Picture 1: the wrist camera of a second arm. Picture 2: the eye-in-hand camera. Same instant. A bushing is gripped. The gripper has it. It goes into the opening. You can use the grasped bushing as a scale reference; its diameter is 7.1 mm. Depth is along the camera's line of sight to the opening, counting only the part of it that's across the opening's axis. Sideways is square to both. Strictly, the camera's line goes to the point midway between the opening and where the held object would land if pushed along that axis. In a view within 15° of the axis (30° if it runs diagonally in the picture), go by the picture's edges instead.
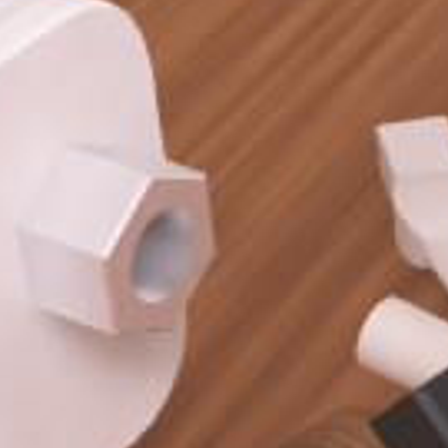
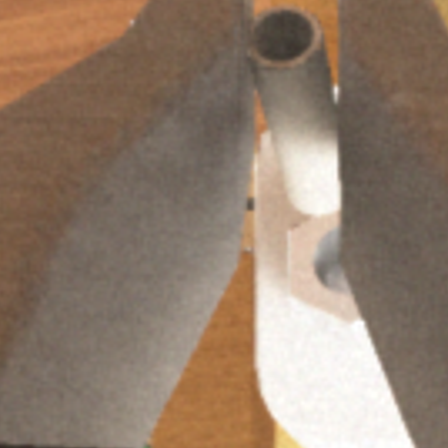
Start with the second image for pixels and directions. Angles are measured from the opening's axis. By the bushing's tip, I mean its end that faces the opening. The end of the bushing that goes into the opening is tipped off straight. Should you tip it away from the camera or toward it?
away

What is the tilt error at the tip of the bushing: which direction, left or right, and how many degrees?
Left, 4°

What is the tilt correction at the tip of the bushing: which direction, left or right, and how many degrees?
Right, 4°

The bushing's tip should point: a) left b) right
b
